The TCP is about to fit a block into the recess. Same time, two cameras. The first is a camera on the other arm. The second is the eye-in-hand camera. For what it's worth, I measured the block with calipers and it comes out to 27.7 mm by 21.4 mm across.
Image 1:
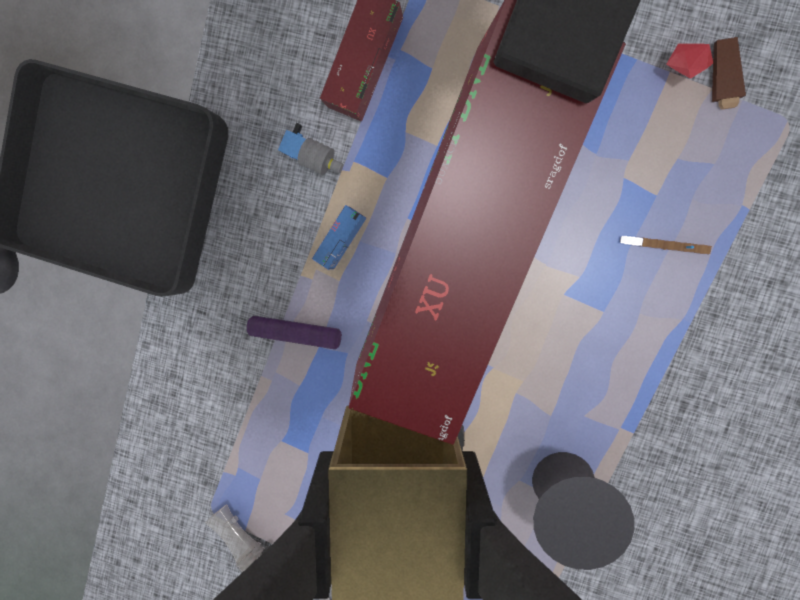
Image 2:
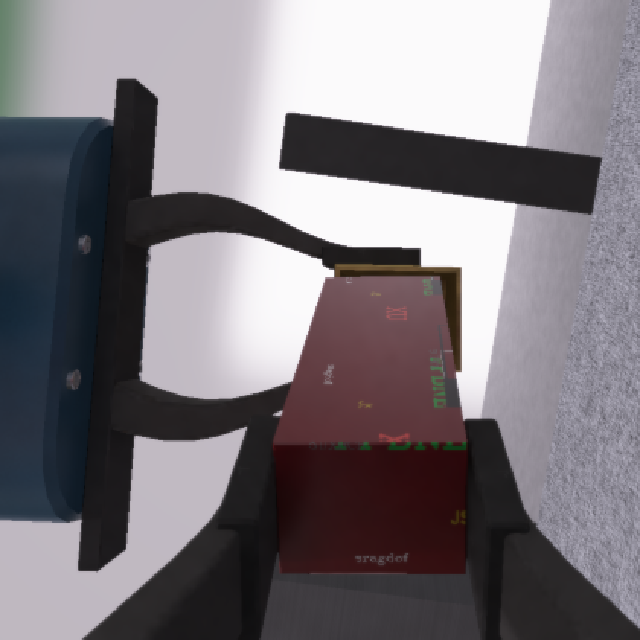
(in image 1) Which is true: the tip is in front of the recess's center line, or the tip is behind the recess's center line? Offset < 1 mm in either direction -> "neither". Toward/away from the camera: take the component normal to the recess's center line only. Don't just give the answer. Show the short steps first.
Tip at (398, 400), recess at (397, 431)
Gap along the axis ≈ 8.7 mm
Pushed straight in, it lands at (398, 438)
Its miss has a component of 6.5 px toward the viewer
Scale that way ≈ 1.92 px/mm
Offset = 6.5 / 1.92 = 3.4 mm
Answer: In front
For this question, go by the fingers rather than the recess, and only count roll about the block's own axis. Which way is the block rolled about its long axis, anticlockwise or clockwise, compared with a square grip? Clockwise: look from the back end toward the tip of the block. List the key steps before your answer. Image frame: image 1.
Across its tip, its midline runs from (352, 383) to (444, 416)
Square in the fingers, that would run from (352, 383) to (444, 417)
So it's rolled about 2° anticlockwise
Answer: Anticlockwise
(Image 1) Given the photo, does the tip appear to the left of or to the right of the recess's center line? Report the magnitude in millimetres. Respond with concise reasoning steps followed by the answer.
Tip at (398, 400), recess at (397, 431)
Gap along the axis ≈ 8.7 mm
Pushed straight in, it lands at (398, 438)
Its miss has a component of 1.2 px to the right
Scale that way ≈ 4.48 px/mm
Offset = 1.2 / 4.48 = 0.3 mm
Answer: 0.3 mm right
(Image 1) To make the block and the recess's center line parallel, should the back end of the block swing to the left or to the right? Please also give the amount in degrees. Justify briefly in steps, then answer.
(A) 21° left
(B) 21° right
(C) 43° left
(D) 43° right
Tip at (398, 400)
50 mm back along its center line: (488, 178)
If it were straight, that would be at (398, 161)
The difference has a component of 89.6 px to the right
At about 5.0 px/mm, that's 89.6 / 5.0 = 17.9 mm
Its back end leans asin(17.9 / 50) = 21° that way, so its tip points to the left
Answer: A
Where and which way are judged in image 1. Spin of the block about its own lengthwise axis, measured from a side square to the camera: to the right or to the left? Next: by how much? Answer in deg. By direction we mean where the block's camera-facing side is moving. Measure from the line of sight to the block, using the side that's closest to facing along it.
10° right
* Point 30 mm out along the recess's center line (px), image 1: (397, 301)
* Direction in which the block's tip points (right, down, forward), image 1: [-0.36, 0.92, 0.16]
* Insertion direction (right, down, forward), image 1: [0.00, 0.99, 0.17]
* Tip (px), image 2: (383, 318)
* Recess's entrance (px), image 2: (397, 317)
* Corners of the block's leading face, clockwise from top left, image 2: (325, 276), (439, 275), (440, 359), (328, 359)
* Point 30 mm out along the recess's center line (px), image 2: (397, 317)
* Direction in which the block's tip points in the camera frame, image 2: [0.03, -0.20, 0.98]
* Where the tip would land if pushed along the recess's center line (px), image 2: (383, 318)
